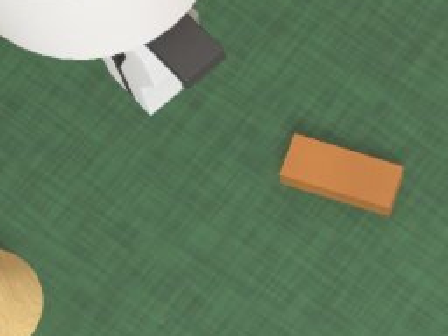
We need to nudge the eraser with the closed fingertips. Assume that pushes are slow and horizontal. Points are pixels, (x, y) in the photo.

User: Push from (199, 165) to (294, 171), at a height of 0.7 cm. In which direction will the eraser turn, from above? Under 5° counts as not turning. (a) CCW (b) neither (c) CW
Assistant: b
